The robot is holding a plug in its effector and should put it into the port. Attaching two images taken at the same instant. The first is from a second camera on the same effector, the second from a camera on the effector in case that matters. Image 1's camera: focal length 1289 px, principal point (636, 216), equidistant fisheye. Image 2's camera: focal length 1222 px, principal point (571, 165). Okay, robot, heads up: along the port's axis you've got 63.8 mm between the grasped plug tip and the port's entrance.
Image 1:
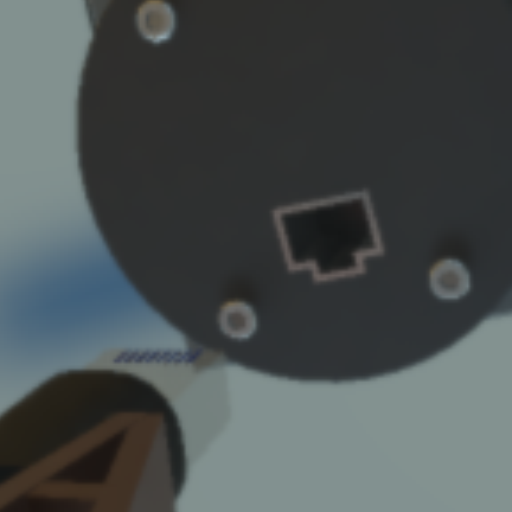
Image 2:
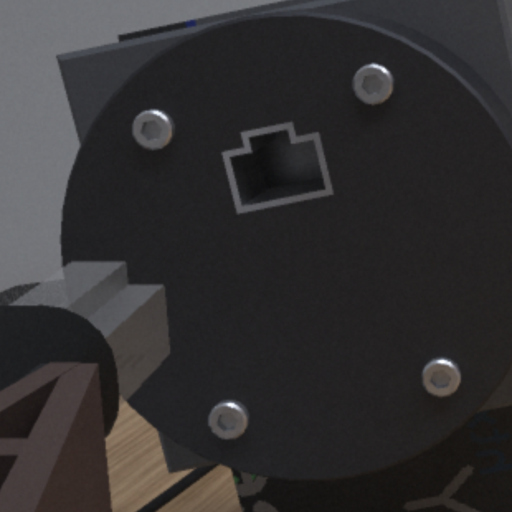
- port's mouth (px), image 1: (327, 231)
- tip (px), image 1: (170, 383)
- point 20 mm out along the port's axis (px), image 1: (288, 274)
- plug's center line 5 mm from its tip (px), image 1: (151, 401)
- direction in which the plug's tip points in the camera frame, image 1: [0.01, -0.20, 0.98]
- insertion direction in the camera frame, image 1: [0.02, -0.26, 0.97]
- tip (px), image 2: (105, 318)
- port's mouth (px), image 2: (277, 173)
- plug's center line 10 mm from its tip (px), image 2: (59, 357)
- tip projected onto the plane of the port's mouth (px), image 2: (270, 195)
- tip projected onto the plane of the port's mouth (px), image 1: (334, 208)
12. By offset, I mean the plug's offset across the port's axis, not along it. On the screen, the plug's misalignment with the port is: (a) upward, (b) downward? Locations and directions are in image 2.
(b) downward
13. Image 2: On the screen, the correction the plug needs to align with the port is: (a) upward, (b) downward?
(a) upward
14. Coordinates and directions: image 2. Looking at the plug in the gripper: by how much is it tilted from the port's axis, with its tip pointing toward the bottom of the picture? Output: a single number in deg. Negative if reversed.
-3
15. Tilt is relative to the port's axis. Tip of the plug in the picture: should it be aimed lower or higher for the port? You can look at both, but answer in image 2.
lower
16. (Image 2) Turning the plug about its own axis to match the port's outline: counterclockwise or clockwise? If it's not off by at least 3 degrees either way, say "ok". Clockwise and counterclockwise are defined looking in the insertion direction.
counterclockwise
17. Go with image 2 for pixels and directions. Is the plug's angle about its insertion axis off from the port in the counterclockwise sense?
No.
